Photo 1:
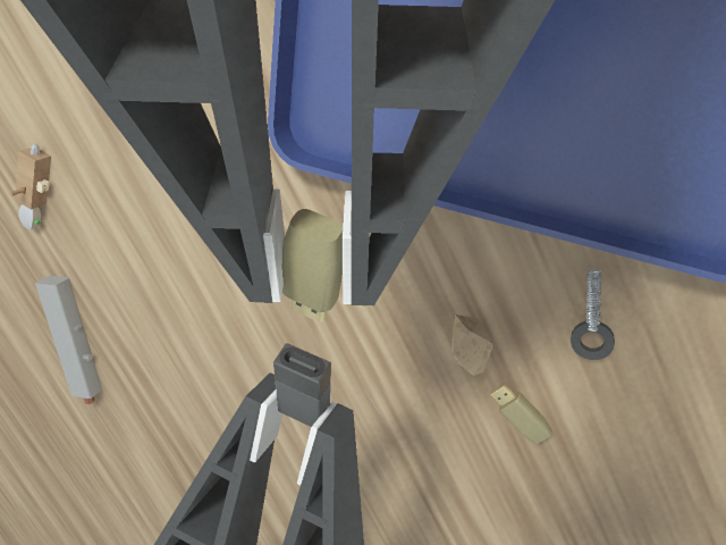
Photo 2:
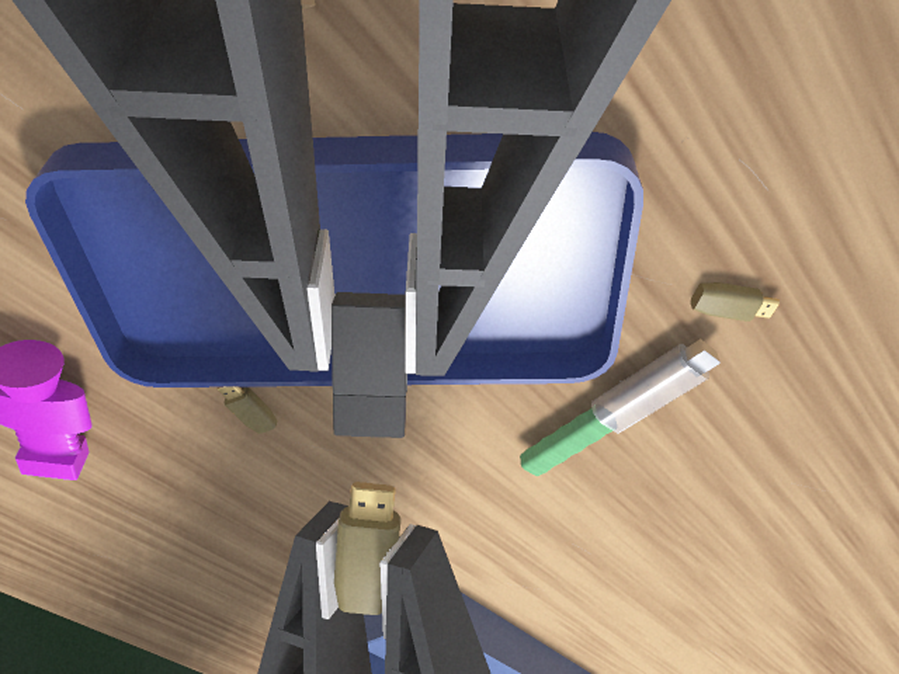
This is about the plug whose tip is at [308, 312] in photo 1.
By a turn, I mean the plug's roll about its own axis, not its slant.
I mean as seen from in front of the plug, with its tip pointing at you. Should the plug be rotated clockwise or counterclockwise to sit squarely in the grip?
Clockwise
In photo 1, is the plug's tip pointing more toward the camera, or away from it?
Away
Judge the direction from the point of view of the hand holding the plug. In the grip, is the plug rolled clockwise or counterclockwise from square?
Clockwise
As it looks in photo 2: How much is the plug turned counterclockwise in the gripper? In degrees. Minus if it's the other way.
23
